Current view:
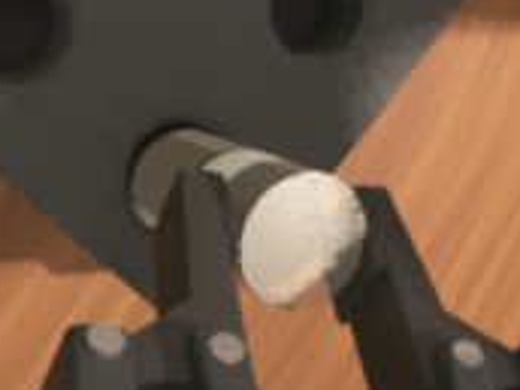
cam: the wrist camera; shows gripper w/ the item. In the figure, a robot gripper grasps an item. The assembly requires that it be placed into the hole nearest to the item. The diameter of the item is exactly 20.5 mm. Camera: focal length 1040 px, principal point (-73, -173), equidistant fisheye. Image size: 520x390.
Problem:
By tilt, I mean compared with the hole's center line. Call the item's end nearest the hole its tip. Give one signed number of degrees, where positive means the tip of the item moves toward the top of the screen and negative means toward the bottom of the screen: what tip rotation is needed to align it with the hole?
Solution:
2
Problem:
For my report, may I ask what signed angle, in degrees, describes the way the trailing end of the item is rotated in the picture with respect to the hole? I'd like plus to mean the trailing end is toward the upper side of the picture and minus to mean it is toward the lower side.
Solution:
+2°
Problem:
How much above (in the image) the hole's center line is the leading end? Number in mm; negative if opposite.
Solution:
0
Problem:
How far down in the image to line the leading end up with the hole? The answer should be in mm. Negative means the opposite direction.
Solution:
0
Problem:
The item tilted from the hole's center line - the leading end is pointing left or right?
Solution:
left
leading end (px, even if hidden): (181, 182)
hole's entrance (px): (181, 176)
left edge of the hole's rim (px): (129, 179)
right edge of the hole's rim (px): (232, 172)
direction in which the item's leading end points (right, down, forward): [-0.12, 0.15, 0.98]
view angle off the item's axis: 23°
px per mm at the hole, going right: 4.9
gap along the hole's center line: 7 mm
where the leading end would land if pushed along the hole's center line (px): (170, 175)
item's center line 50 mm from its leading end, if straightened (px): (286, 252)
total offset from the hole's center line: 2 mm
